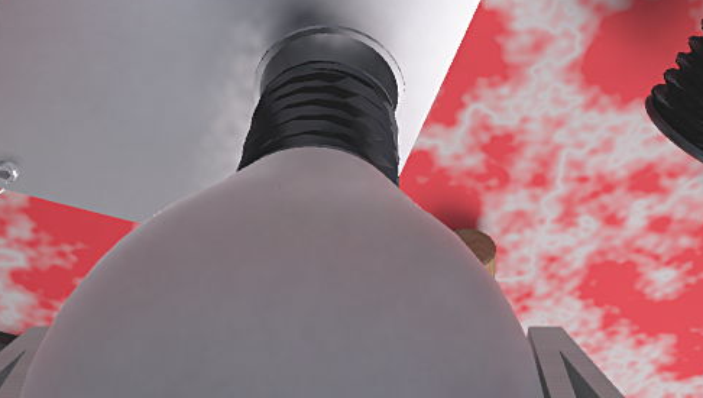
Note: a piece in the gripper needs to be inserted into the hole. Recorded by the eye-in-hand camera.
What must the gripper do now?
It's lined up and straight, so push it straight in.
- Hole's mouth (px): [329, 95]
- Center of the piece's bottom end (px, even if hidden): [326, 118]
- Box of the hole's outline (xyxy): [260, 33, 398, 151]
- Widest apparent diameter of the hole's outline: 139 px
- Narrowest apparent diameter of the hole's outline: 117 px
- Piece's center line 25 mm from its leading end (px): [315, 214]
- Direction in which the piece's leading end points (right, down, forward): [0.00, -0.47, 0.88]
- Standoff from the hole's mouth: 8 mm
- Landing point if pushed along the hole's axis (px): [329, 94]
